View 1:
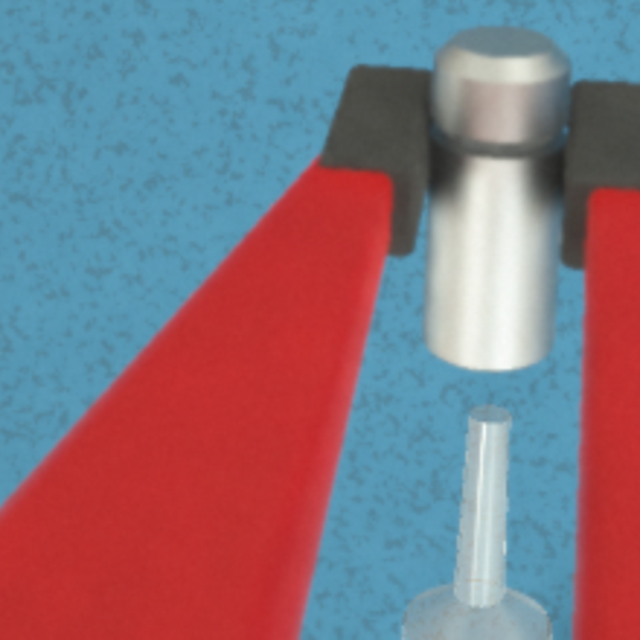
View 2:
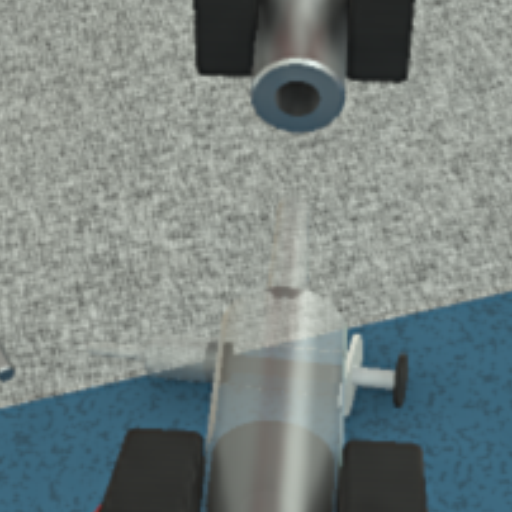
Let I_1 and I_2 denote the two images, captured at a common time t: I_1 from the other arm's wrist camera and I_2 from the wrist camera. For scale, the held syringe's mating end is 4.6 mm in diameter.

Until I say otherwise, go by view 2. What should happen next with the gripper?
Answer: Swing the held syringe's rear end 3° away from the camera, pivoting on its tip. Move the held syringe 7.2 mm towards the camera. Then slide it straight in.
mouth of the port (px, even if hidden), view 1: x=488, y=341
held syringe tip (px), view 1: x=489, y=414
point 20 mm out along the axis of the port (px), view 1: x=477, y=550
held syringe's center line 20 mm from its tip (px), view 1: x=477, y=616
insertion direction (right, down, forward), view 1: [0.04, -0.96, -0.27]
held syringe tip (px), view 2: x=293, y=207
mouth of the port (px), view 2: x=297, y=98
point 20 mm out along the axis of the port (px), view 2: x=288, y=217
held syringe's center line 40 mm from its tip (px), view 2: x=272, y=470
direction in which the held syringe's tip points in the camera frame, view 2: [0.08, -0.70, 0.71]
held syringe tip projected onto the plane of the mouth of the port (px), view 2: x=298, y=145
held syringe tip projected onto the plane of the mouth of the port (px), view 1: x=495, y=302
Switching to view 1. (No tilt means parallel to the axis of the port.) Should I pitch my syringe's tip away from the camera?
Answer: No.
